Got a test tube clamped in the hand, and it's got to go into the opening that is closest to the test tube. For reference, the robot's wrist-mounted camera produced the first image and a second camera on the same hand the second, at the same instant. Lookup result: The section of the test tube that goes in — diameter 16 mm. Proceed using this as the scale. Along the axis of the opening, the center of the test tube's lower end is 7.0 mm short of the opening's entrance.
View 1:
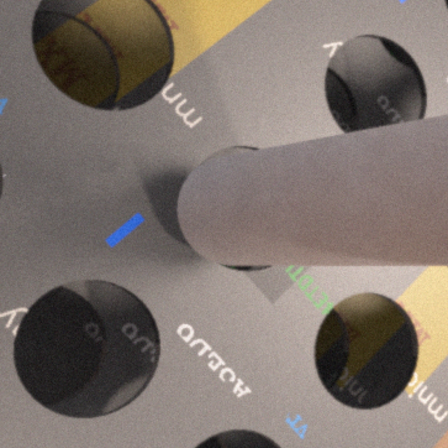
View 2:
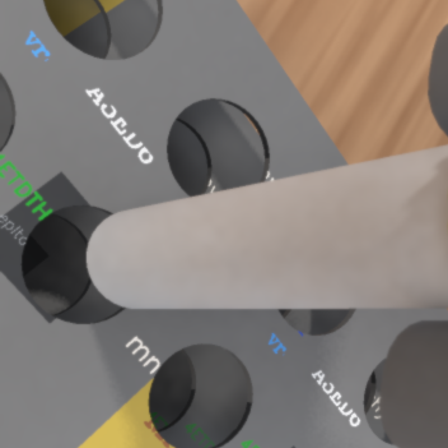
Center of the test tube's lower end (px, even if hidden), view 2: (135, 259)
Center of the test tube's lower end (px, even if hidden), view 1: (229, 211)
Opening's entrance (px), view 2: (85, 264)
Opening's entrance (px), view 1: (247, 208)
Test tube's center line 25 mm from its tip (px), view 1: (306, 204)
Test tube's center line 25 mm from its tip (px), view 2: (201, 252)
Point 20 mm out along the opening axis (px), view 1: (305, 198)
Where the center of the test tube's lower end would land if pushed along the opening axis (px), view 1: (211, 214)
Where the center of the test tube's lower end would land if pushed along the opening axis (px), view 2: (119, 259)
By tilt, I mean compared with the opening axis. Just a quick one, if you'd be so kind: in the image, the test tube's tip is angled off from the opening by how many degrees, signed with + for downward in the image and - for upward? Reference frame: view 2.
+2°
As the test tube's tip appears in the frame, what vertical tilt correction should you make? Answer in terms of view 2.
Tip tilted up
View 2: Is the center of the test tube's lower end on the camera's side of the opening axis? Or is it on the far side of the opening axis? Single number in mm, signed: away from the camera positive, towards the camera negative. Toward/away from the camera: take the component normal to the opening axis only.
5.6
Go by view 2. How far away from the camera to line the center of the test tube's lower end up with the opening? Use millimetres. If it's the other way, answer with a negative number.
-5.6
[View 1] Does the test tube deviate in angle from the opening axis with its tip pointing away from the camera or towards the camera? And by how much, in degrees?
1° away
